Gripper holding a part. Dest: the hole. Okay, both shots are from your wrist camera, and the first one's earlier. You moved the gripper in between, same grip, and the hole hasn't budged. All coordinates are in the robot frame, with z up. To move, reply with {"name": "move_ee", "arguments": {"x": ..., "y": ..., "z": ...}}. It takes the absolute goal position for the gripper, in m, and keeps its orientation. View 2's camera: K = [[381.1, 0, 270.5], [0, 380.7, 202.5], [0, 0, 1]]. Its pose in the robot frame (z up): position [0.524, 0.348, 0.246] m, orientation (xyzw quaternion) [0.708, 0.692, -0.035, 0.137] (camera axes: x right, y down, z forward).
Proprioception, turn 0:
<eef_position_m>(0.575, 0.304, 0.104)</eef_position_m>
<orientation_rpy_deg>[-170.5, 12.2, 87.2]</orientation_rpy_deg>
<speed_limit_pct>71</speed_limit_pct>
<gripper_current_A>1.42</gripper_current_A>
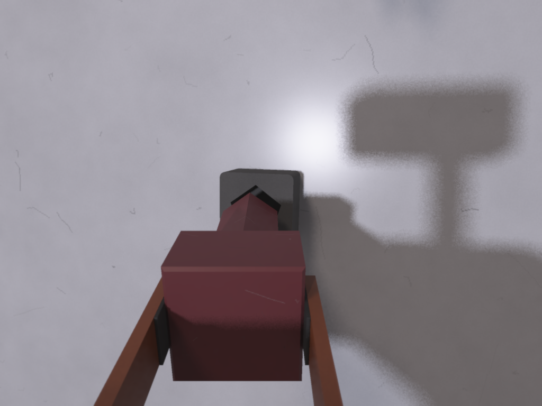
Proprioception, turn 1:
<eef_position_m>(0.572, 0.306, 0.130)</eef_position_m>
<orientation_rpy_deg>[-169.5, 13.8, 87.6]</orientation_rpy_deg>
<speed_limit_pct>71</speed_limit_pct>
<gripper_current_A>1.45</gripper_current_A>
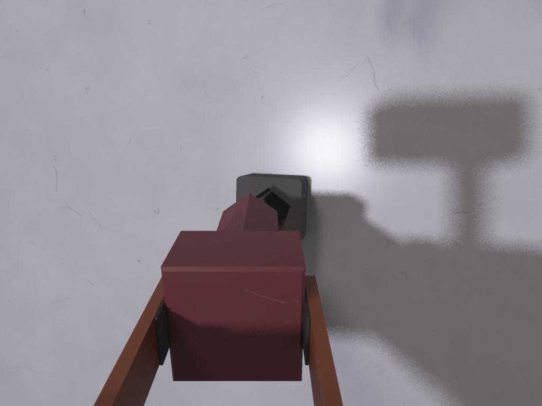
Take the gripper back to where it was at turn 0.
{"name": "move_ee", "arguments": {"x": 0.575, "y": 0.304, "z": 0.104}}
